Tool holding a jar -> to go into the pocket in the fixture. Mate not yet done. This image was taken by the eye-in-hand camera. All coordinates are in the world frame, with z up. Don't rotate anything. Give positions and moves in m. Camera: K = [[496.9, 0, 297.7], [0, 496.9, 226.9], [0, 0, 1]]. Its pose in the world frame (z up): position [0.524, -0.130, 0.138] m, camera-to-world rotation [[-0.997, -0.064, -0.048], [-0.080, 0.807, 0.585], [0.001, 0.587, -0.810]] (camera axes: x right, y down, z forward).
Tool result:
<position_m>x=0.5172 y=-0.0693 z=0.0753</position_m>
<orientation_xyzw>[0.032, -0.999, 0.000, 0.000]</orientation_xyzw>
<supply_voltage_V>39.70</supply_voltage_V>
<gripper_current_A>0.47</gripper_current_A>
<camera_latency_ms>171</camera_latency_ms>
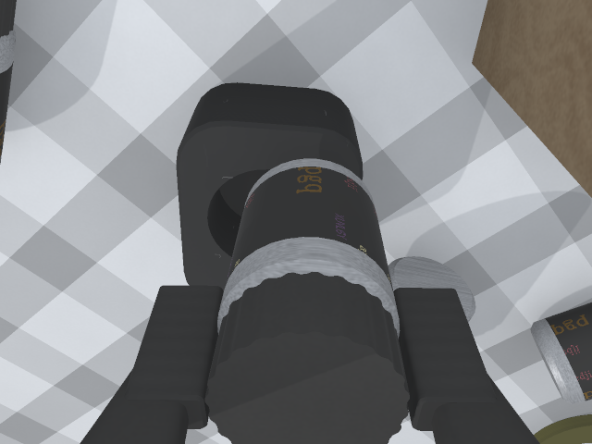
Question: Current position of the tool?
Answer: x=0.5172 y=-0.0693 z=0.0753
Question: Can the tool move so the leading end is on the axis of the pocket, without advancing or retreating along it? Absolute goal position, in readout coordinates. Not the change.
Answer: x=0.5266 y=-0.0591 z=0.0753
